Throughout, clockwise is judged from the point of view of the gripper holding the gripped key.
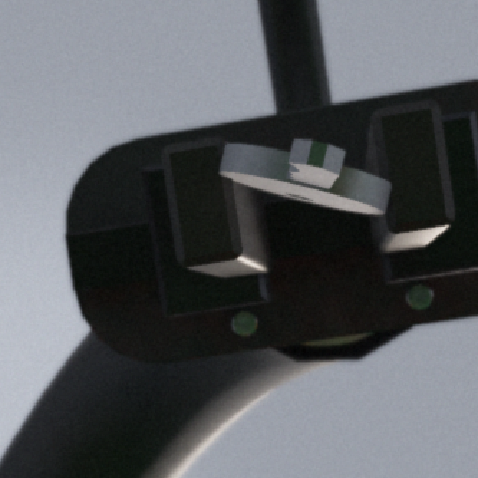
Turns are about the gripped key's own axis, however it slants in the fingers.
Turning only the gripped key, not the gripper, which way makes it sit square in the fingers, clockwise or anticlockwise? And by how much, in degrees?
clockwise, 23°
